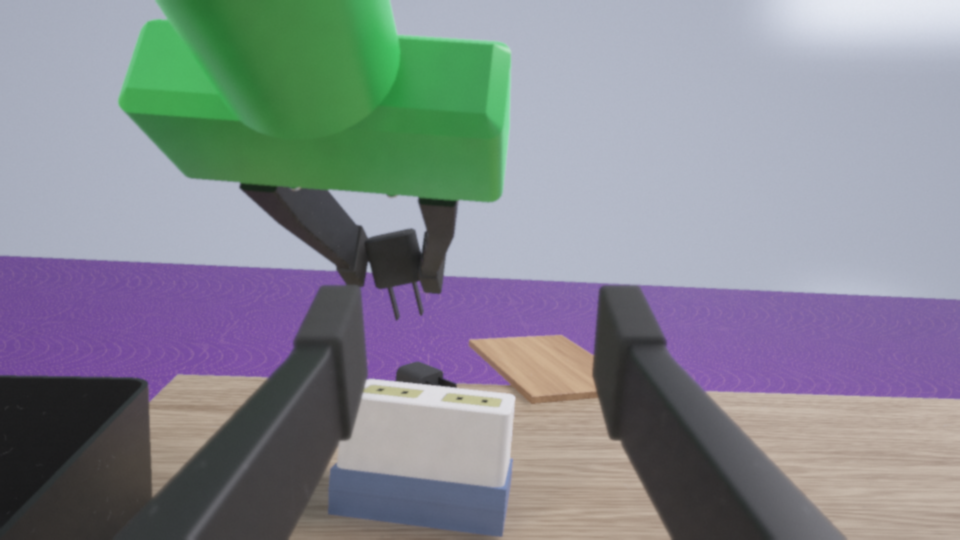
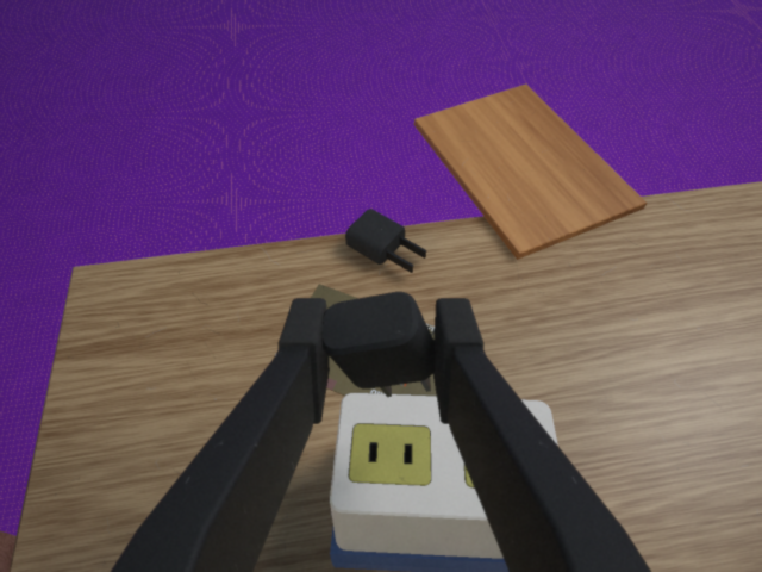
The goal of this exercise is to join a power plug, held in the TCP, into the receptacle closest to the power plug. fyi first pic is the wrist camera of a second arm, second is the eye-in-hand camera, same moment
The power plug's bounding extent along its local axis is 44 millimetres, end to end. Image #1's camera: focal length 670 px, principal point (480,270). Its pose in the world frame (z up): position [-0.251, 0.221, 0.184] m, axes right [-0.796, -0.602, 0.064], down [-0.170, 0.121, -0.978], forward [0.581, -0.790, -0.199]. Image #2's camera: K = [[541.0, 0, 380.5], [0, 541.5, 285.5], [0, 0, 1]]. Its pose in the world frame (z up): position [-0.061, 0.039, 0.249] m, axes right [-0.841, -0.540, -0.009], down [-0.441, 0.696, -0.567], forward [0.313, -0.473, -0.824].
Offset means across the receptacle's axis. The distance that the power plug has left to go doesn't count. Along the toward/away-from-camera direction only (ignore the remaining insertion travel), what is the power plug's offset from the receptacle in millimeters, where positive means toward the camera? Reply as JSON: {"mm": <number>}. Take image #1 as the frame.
{"mm": -2}

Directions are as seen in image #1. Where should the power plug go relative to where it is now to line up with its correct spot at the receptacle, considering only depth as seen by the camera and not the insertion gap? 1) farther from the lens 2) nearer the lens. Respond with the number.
2

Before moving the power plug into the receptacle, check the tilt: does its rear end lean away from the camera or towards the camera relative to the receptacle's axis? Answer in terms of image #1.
towards

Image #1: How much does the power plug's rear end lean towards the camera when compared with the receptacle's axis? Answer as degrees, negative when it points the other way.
10

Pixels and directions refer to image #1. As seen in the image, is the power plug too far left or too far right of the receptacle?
Too far right

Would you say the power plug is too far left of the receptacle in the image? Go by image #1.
No

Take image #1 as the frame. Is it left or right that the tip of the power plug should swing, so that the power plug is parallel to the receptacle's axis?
left
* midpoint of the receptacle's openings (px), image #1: (392,391)
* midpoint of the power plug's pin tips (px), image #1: (410,316)
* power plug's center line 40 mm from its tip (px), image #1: (391,241)
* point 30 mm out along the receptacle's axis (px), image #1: (397,332)
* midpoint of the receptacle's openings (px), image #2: (390,452)
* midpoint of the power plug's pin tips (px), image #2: (408,385)
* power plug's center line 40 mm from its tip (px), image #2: (370,327)
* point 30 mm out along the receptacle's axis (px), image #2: (391,407)
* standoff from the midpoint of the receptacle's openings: 38 mm
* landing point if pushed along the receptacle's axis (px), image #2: (405,446)
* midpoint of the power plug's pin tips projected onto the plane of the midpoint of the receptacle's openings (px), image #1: (403,391)

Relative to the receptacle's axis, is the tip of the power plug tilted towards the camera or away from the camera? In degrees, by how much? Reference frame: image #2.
away, 13°

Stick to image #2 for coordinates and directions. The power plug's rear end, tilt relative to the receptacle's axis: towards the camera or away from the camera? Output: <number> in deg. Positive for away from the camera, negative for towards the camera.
-13

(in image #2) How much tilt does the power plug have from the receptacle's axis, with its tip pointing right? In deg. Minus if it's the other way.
16

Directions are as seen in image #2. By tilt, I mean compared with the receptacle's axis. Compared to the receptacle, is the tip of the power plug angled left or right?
Right.
